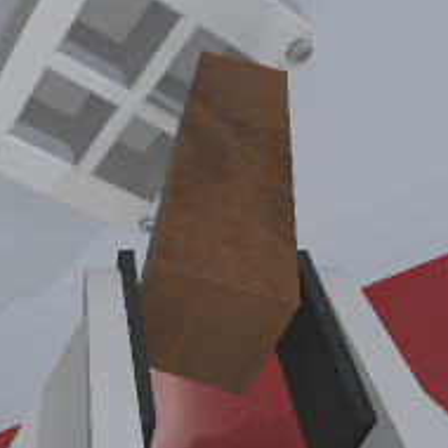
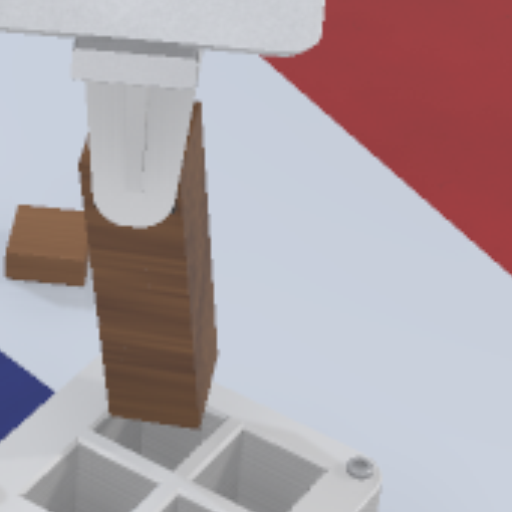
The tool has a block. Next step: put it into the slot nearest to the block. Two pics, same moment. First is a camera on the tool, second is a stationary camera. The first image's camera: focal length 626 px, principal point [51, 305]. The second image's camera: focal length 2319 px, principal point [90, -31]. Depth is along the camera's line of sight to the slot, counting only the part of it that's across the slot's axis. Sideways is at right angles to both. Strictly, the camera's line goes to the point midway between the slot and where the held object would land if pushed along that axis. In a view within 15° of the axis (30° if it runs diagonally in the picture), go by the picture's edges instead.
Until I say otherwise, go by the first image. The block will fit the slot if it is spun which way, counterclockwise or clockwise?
clockwise
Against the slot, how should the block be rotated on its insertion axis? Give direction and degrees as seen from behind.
Clockwise 21°
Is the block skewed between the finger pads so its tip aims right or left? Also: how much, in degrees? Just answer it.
15° right
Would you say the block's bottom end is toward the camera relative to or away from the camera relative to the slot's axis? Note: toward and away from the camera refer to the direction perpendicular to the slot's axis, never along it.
away
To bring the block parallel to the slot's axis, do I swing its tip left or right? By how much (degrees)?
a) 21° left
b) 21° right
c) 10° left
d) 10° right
c
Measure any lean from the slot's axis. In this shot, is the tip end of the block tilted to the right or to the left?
It's tilted to the right.
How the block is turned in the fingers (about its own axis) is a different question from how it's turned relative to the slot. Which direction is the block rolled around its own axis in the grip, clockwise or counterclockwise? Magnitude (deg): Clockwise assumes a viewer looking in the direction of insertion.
9° clockwise
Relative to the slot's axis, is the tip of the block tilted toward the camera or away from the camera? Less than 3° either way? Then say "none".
away
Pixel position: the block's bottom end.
[229, 101]
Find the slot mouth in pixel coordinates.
[205, 86]
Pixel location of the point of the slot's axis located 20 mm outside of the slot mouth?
[221, 132]
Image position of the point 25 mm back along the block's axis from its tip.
[223, 151]
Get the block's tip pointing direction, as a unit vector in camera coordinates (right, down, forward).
[0.25, -0.64, 0.73]
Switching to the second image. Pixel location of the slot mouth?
[158, 422]
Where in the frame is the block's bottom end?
[164, 385]
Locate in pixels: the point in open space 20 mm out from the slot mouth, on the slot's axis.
[164, 347]
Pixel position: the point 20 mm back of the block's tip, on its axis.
[158, 327]
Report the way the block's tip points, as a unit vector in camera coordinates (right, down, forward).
[0.08, 0.72, 0.69]
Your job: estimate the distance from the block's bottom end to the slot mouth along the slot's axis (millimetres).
6.0
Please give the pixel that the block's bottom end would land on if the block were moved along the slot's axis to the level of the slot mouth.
[162, 407]
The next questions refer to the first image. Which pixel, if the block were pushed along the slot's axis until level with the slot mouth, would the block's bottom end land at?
[224, 88]
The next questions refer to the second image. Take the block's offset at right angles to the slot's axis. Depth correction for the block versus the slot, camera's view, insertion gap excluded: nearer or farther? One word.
nearer
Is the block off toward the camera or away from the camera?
away from the camera
